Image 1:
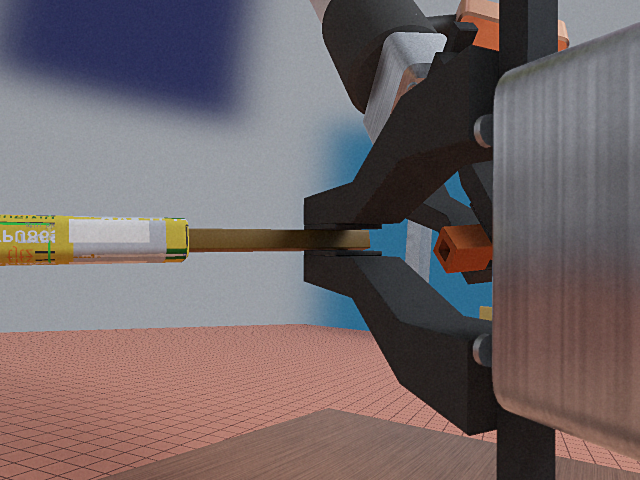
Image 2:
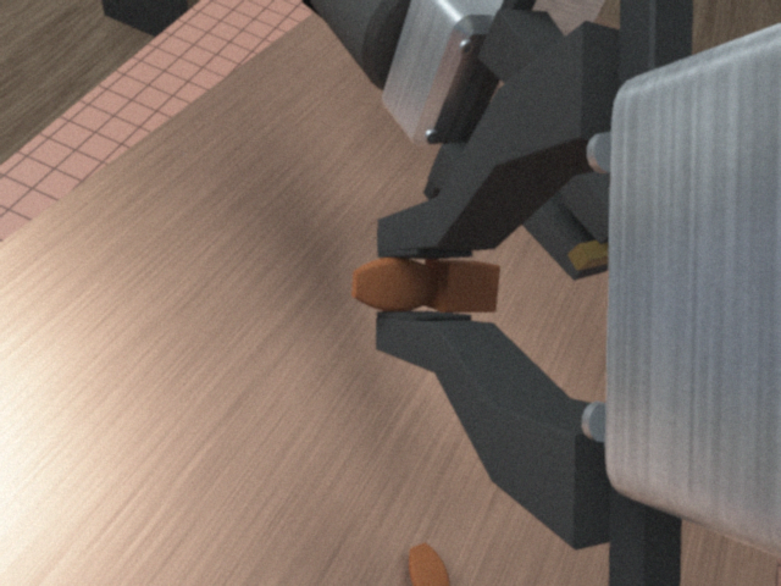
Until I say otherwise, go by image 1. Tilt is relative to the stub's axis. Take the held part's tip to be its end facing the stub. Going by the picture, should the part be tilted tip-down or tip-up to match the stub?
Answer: tip-up

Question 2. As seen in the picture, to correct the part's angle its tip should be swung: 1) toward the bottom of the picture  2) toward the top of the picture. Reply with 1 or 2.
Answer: 2

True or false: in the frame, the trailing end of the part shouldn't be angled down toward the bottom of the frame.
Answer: False

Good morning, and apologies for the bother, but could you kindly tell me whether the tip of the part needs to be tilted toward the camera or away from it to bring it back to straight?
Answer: Toward

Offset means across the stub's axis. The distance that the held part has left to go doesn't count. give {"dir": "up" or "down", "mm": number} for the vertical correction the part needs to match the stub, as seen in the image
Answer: {"dir": "up", "mm": 3}
